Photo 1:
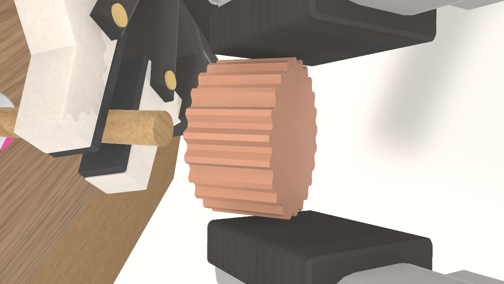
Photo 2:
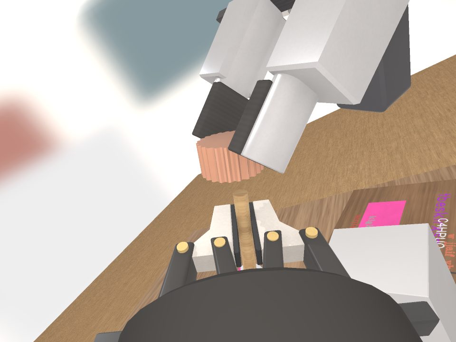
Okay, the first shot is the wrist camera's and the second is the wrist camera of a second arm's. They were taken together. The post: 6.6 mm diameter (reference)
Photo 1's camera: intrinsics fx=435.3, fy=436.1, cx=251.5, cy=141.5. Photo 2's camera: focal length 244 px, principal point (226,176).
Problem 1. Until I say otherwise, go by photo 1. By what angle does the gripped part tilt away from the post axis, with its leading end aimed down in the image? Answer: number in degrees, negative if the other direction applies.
0

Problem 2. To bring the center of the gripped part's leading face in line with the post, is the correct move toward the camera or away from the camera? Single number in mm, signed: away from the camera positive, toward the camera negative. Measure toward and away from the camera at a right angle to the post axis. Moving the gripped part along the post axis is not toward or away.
-1.8

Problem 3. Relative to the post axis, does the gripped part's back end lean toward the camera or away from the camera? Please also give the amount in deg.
0°
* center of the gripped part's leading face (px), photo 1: (222,136)
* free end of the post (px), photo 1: (163,128)
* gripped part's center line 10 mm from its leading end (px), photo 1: (275,138)
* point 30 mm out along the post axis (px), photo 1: (323,135)
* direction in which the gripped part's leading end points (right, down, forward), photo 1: [-0.92, -0.04, 0.39]
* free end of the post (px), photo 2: (240,192)
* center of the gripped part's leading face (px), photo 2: (232,169)
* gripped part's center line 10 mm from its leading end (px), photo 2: (229,147)
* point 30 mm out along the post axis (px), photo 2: (231,125)
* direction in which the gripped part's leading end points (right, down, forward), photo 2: [0.13, 0.91, 0.39]
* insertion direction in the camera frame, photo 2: [0.14, 0.92, 0.38]
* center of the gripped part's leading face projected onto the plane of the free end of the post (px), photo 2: (235,193)
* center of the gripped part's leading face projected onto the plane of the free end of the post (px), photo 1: (168,133)
